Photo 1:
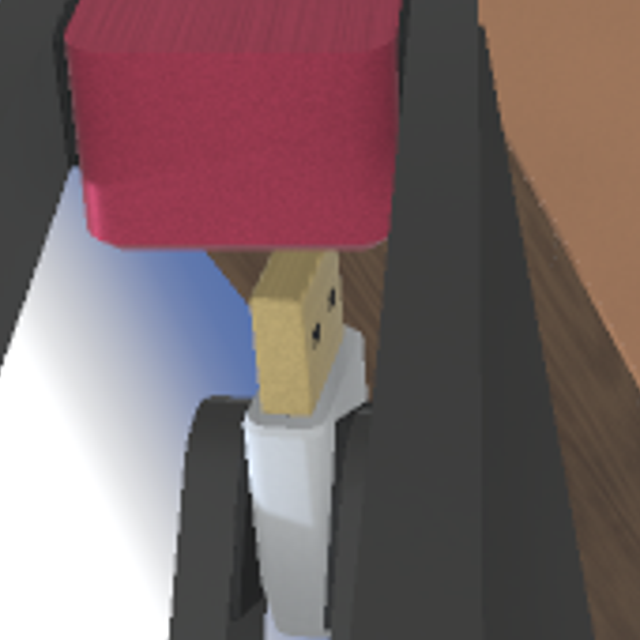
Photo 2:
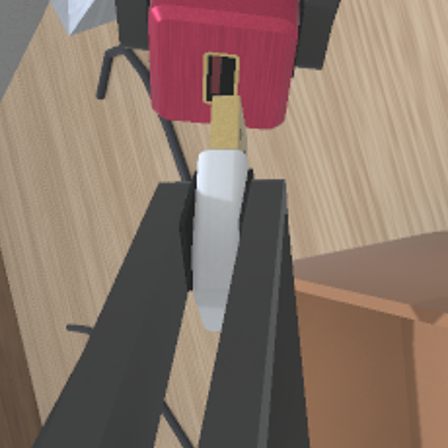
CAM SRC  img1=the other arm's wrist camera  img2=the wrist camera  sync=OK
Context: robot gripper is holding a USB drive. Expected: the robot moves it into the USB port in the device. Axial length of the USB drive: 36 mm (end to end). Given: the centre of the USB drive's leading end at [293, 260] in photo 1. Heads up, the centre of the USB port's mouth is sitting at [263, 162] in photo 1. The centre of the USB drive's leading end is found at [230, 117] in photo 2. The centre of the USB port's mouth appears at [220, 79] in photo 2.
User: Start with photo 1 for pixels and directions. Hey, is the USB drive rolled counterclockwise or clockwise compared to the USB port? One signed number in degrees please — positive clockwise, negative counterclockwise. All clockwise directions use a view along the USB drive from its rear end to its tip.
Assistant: -10
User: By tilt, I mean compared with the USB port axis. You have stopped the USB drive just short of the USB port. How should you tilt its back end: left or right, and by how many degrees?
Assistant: Left, 2°
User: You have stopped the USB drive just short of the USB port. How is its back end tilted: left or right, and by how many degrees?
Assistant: Right, 2°
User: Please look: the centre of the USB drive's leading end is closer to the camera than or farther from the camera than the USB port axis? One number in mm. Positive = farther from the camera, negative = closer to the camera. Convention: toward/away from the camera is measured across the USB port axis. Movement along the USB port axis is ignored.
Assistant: -1
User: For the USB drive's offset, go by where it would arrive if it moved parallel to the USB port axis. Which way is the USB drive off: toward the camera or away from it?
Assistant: Toward the camera, 1 mm.
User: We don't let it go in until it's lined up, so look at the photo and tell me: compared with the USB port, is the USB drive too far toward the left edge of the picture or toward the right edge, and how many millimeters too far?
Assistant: Toward the right edge, 2 mm
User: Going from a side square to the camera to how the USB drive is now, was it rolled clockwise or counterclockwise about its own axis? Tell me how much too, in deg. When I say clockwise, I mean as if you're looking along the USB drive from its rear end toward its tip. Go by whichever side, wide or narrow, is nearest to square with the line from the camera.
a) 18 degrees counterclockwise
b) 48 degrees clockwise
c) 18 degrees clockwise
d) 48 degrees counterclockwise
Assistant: a
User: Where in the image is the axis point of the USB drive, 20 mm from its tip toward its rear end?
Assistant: [311, 445]
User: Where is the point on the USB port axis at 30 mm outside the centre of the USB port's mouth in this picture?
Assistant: [281, 447]
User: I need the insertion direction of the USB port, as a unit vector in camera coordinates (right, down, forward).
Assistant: [0.00, -0.89, -0.45]
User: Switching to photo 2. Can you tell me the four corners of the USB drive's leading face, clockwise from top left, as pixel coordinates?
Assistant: [212, 94], [239, 94], [247, 139], [221, 139]
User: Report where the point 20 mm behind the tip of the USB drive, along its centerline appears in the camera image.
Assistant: [225, 218]
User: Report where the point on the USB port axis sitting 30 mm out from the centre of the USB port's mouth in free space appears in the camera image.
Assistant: [206, 226]
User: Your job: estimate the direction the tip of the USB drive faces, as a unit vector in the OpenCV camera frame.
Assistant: [-0.04, -0.86, 0.50]
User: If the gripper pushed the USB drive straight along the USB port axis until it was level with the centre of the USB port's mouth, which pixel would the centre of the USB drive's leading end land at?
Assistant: [234, 77]
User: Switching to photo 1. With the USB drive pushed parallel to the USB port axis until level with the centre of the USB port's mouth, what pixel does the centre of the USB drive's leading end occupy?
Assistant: [288, 169]
